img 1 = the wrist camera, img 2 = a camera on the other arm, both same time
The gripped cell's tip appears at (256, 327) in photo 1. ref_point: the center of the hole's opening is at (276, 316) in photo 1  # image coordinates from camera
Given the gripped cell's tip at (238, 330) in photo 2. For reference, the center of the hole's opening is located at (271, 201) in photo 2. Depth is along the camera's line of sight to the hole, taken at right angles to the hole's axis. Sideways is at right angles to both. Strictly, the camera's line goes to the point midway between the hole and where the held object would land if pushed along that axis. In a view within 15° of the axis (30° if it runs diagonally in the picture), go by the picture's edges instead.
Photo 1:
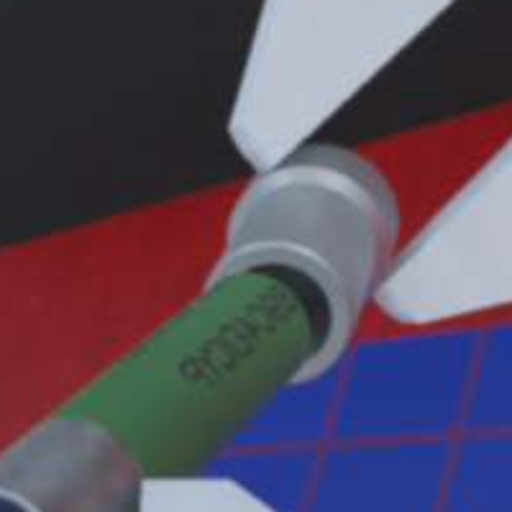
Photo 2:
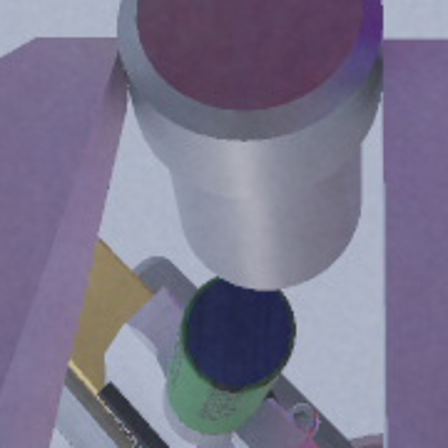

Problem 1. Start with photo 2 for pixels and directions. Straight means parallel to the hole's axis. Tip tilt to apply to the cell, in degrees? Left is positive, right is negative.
+6°

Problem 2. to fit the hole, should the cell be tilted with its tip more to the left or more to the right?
left

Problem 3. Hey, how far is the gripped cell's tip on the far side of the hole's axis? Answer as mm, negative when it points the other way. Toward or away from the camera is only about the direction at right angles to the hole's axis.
-3.9

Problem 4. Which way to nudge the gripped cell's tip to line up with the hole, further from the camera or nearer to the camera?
further

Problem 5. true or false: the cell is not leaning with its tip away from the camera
true

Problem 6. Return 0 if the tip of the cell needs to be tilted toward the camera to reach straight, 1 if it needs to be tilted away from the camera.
1
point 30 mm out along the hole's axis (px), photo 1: (217, 447)
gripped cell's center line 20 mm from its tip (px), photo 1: (157, 417)
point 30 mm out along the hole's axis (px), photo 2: (284, 324)
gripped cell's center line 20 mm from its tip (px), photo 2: (223, 364)
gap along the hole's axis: 17.7 mm
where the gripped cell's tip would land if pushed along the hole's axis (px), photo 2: (225, 256)
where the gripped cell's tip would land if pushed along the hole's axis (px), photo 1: (287, 261)
